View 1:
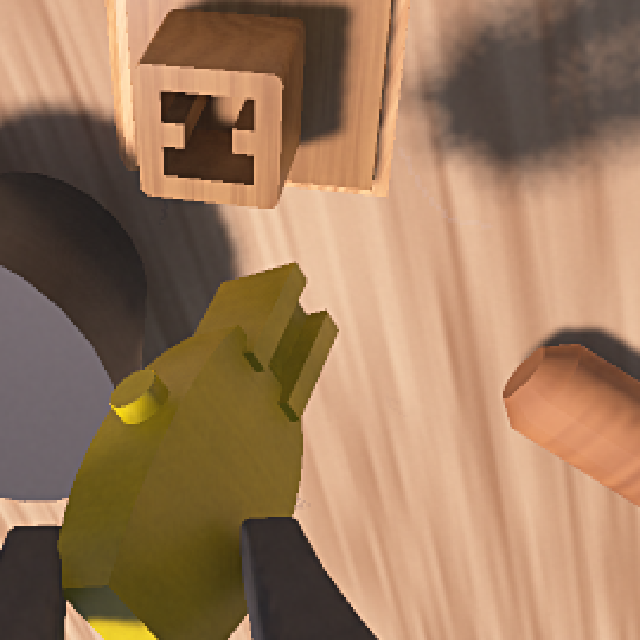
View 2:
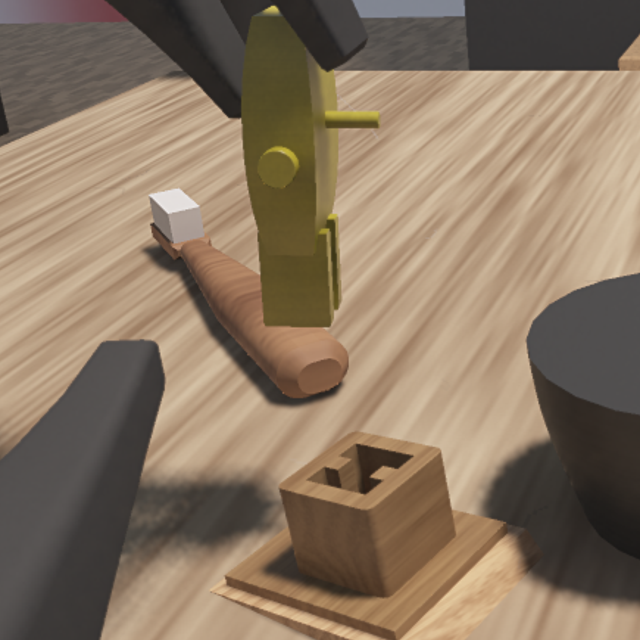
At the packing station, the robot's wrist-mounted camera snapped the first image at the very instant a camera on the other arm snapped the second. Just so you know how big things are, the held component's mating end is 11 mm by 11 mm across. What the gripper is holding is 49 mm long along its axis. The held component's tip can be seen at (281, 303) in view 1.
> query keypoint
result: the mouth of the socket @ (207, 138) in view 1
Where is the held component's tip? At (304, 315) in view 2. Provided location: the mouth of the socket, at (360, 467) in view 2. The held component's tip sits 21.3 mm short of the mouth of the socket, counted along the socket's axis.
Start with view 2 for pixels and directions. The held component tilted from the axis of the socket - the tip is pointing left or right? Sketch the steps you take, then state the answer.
Tip at (304, 315)
30 mm back along its center line: (293, 137)
If it were straight, that would be at (265, 139)
The difference has a component of 27.8 px right
At about 6.42 px/mm, that's 27.8 / 6.42 = 4.3 mm
Its rear end leans asin(4.3 / 30) = 8° that way, so its tip points left
Answer: left

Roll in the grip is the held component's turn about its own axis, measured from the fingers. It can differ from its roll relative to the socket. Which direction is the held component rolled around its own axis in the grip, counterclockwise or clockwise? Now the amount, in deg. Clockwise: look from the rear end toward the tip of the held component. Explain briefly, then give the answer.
Across its tip, its midline runs from (273, 314) to (335, 315)
Square in the fingers, that would run from (282, 308) to (326, 322)
So it's rolled about 36° counterclockwise
Answer: counterclockwise, 36°

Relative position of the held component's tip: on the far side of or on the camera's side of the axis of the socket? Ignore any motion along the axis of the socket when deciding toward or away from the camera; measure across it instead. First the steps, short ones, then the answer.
View 2: tip at (304, 315), socket at (360, 467)
View 1: tip at (281, 303), socket at (207, 138)
Let g be the gap along the axis, d the offset away from view 2's camera, and s the offset to the right in view 2
s ≈ -3.7 mm
In view 2 it looks 26.5 mm out along the axis: 0.88 g + 0.47 d + 0.01 s = 26.5
In view 1 it looks 16.7 mm across the axis (right is positive): 0.93 d - 0.36 s = 16.7
Solving: g = 21.3 mm, d = 16.5 mm
Answer: far side

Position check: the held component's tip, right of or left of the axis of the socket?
left

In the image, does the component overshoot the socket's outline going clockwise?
No.

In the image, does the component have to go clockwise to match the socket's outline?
Yes.
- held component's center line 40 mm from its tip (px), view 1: (158, 558)
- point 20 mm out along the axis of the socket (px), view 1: (168, 224)
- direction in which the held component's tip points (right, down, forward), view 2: [0.01, 0.94, 0.34]
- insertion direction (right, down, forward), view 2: [0.15, 0.93, 0.34]
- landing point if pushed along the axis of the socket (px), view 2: (328, 429)
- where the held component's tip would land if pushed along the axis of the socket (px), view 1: (312, 207)
